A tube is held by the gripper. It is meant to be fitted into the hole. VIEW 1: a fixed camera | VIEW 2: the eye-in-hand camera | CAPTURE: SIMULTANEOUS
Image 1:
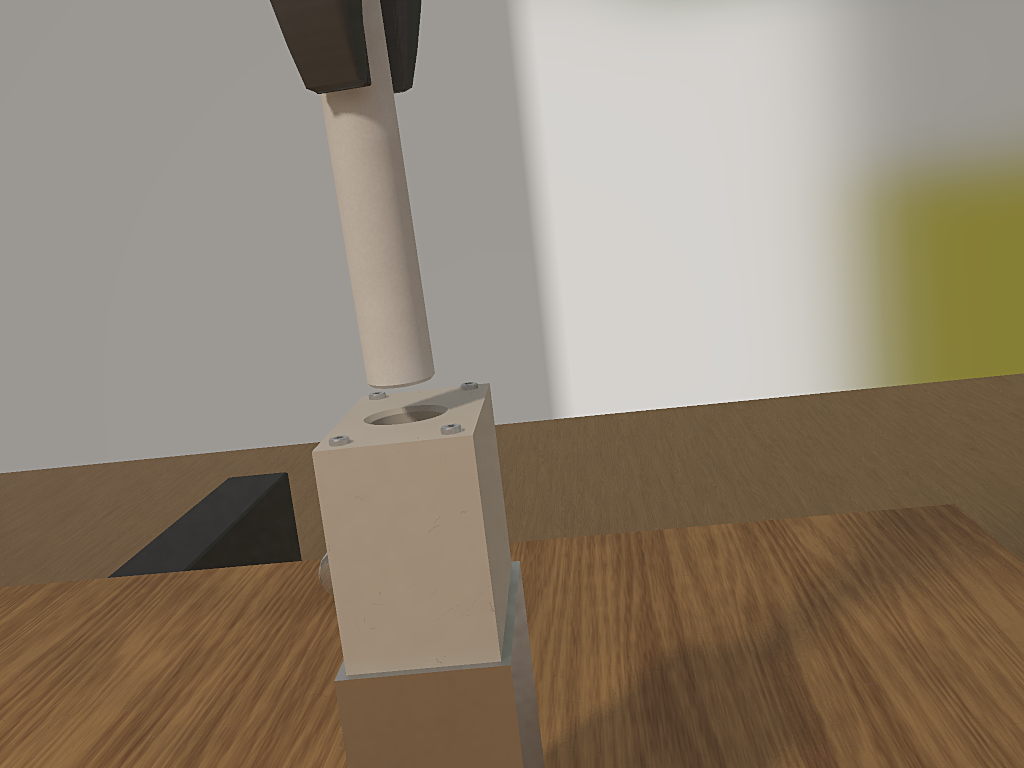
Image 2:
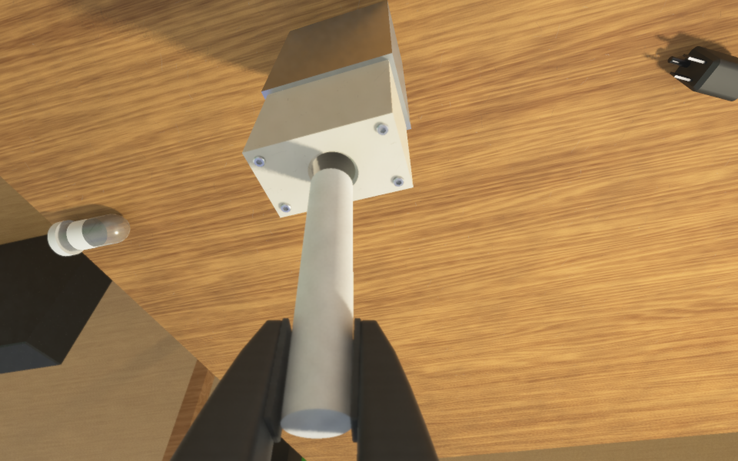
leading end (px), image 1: (401,381)
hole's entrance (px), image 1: (405,414)
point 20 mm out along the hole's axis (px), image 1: (395,339)
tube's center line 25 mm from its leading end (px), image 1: (387,286)
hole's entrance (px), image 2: (333,172)
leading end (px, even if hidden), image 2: (331,184)
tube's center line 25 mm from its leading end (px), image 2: (329,224)
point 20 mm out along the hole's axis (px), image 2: (329,201)
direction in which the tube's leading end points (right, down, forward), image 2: [-0.04, -0.68, 0.73]
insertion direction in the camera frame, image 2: [0.00, -0.68, 0.73]
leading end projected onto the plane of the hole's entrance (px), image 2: (333,172)
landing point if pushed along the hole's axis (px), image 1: (406,414)
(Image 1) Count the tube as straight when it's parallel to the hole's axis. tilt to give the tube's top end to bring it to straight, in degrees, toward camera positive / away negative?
-2°
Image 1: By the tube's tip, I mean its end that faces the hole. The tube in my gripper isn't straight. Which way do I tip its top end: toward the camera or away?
Away from the camera.
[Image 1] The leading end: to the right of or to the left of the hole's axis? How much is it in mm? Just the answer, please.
0.1 mm right
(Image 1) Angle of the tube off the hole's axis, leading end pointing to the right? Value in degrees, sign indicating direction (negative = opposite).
+1
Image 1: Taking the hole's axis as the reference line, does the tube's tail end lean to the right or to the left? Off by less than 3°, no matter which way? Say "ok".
ok
